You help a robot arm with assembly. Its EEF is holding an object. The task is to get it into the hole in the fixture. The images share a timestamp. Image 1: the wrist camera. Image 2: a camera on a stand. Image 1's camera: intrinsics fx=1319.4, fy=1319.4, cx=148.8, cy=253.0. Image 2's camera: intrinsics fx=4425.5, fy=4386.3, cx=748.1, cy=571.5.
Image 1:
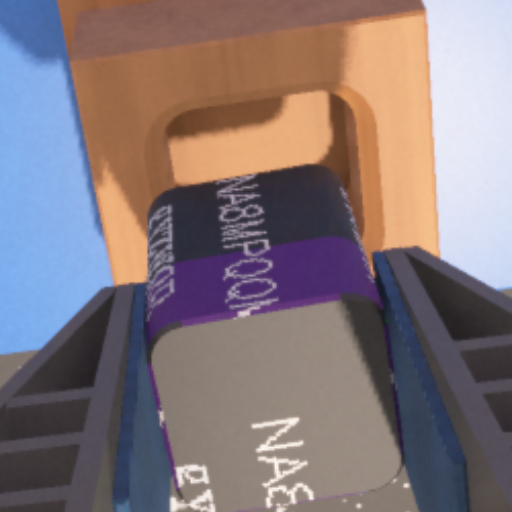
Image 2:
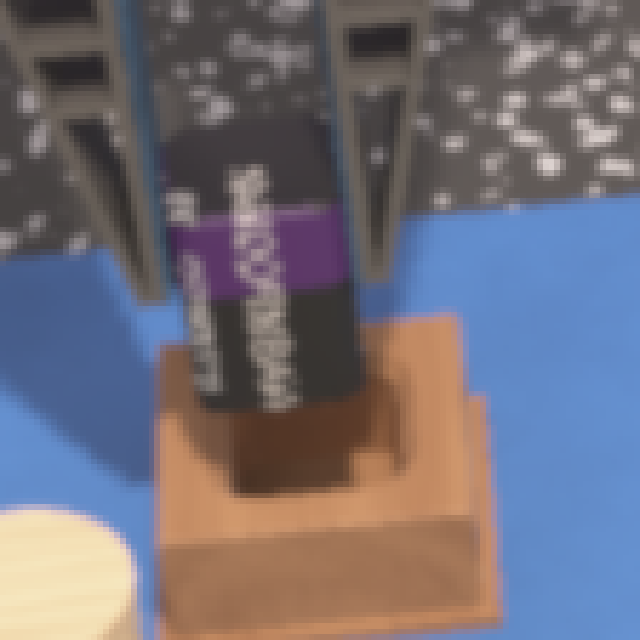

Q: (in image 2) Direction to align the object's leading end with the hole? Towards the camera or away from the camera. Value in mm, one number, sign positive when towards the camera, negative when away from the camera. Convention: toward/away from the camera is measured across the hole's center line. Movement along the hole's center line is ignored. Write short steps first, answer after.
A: Image 2: leading end at (280, 359), hole at (310, 424)
Image 1: leading end at (255, 262), hole at (266, 195)
Let g be the gap along the axis, d the offset away from image 2's camera, and s the offset to the right in image 2
s ≈ -2.3 mm
In image 2 it looks 8.3 mm out along the axis: 0.76 g + 0.65 d = 8.3
In image 1 it looks 6.7 mm out along the axis: 0.47 g - 0.88 d - 0.05 s = 6.7
Solving: g = 11.9 mm, d = -1.1 mm
=> -1.1
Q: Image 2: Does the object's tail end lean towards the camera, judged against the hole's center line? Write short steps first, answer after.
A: Leading end at (280, 359)
20 mm back along its center line: (259, 223)
If it were straight, that would be at (258, 229)
The difference has a component of 6.1 px away from the camera
At about 5.26 px/mm, that's 6.1 / 5.26 = 1.2 mm
Its tail end leans asin(1.2 / 20) = 3° that way, so its leading end points towards the camera
=> No
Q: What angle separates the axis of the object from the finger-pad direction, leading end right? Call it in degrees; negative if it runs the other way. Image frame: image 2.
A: -1
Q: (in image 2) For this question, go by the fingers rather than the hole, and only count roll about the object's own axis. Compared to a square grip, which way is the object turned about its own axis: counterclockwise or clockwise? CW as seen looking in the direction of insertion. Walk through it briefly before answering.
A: Across its leading end, its midline runs from (198, 368) to (361, 349)
Square in the fingers, that would run from (198, 367) to (361, 351)
So it's rolled about 2° counterclockwise
=> Counterclockwise
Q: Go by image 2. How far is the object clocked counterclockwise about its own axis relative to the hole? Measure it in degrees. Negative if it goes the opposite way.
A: 2
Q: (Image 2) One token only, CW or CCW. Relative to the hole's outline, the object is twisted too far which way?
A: CCW
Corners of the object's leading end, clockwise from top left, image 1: (146, 194), (336, 160), (359, 326), (180, 356)
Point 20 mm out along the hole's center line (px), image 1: (281, 289)
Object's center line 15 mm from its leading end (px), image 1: (266, 334)
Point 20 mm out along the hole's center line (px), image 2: (289, 298)
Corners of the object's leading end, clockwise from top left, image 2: (196, 321), (356, 303), (366, 398), (201, 417)
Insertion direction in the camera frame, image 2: [0.06, 0.73, 0.68]
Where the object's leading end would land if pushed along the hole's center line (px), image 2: (292, 433)
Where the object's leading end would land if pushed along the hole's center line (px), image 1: (248, 208)
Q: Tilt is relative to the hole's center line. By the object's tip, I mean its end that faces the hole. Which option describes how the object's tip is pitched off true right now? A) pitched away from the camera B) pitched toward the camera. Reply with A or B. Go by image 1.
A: A
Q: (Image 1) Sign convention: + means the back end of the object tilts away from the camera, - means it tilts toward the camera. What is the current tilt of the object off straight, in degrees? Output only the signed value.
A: -3
